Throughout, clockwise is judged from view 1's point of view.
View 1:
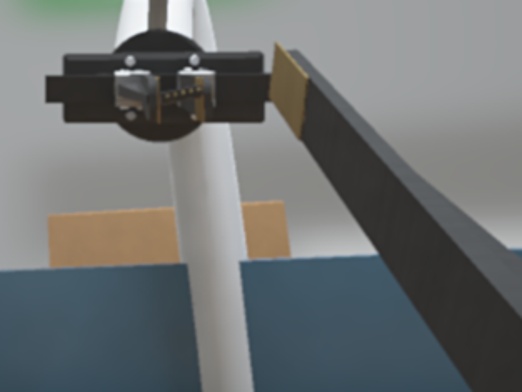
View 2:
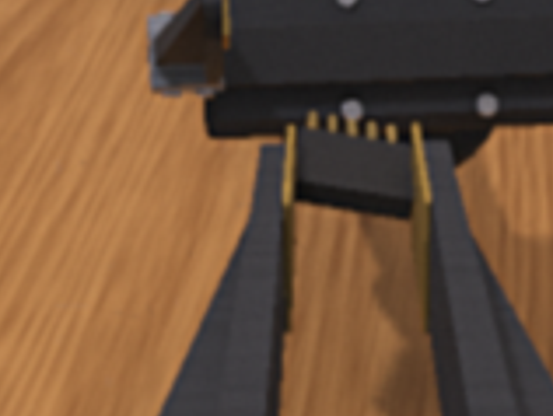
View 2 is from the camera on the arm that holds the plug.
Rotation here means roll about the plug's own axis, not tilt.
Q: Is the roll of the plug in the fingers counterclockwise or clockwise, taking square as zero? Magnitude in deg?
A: 11 deg counterclockwise
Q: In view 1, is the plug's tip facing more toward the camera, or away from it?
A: Toward
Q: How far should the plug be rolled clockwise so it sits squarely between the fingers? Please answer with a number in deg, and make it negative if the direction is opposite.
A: 11
